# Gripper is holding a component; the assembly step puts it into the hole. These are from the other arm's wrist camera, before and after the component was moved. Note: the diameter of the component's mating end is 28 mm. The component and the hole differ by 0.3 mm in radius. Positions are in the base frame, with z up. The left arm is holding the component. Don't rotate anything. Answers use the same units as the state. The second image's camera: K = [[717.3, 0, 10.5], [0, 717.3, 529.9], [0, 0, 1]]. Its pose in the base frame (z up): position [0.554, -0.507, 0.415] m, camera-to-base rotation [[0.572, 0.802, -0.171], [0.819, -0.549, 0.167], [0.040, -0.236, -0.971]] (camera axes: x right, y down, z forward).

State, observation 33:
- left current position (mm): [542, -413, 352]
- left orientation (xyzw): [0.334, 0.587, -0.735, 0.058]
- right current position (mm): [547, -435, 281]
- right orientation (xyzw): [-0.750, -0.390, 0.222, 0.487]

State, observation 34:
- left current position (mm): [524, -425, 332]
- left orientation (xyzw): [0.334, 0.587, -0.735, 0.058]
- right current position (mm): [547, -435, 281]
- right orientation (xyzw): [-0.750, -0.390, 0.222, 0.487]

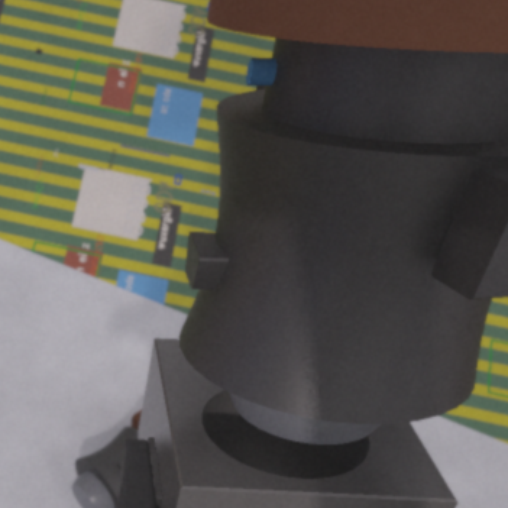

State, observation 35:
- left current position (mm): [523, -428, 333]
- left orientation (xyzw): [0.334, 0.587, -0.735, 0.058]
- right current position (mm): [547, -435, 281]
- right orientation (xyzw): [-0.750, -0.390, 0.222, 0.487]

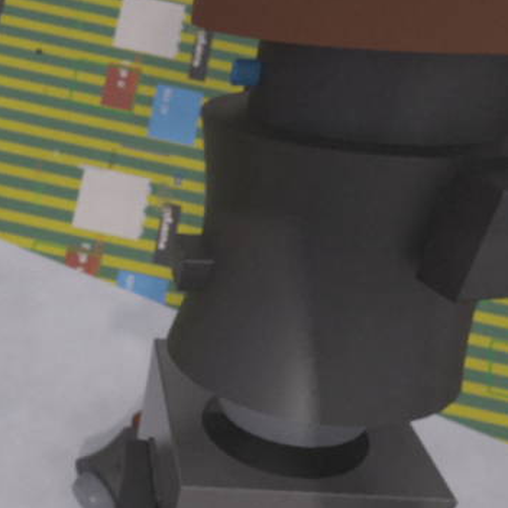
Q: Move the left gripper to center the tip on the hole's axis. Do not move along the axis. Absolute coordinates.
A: [523, -428, 333]
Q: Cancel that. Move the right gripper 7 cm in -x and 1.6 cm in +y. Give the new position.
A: [477, -419, 281]
